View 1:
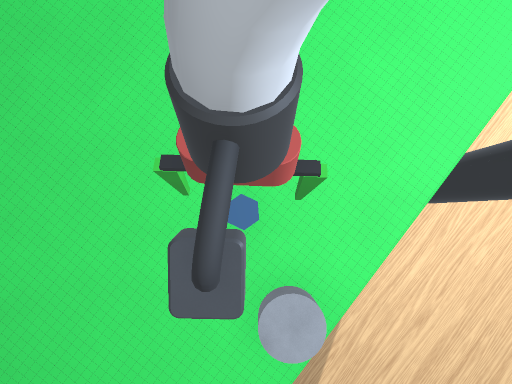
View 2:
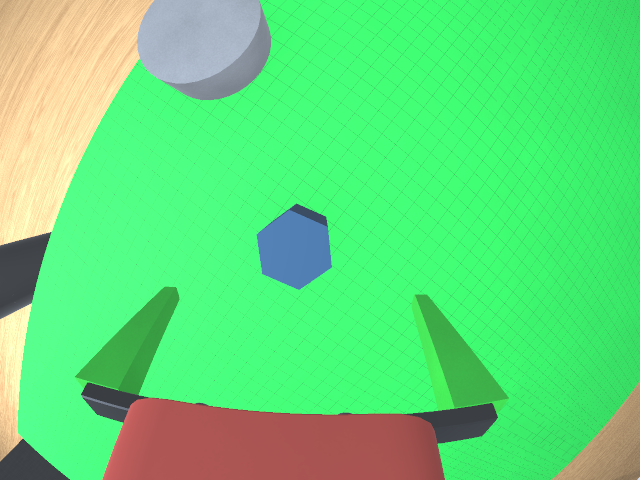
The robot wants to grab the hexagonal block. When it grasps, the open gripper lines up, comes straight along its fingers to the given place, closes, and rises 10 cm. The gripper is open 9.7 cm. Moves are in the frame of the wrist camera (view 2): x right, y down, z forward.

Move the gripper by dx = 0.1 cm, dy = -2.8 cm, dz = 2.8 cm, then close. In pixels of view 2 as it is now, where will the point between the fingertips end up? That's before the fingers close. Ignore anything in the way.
[298, 229]

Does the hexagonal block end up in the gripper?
Yes.
